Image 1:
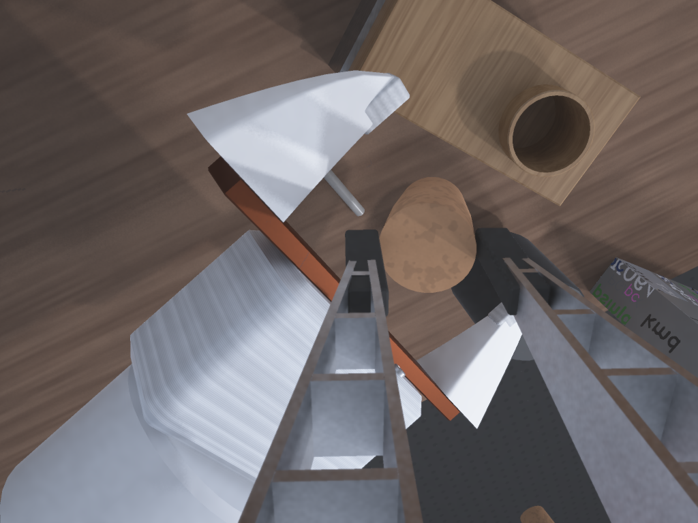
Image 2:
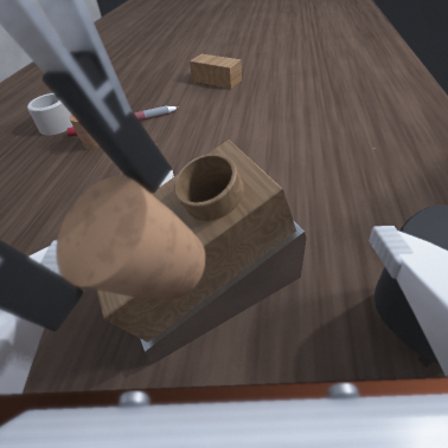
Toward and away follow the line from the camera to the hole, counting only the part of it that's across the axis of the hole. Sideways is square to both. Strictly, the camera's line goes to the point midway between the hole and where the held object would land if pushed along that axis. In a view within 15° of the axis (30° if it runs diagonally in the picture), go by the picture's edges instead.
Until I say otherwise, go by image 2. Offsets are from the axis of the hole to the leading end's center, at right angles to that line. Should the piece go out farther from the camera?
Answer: Yes
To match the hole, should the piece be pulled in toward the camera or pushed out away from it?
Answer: Pushed out
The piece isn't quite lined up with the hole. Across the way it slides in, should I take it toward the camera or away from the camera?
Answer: away
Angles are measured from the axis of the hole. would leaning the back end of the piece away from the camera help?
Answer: yes
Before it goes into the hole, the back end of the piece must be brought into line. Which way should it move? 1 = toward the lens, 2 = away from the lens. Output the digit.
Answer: 2
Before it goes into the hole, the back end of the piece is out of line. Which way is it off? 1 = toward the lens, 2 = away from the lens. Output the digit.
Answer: 1
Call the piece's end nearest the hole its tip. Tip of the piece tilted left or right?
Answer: Right
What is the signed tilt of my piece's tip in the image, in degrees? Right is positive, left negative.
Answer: 10°
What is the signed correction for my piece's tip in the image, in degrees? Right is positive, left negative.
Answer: -10°
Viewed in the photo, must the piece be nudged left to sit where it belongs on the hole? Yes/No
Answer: No
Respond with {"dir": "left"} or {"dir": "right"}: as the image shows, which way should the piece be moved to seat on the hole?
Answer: {"dir": "right"}
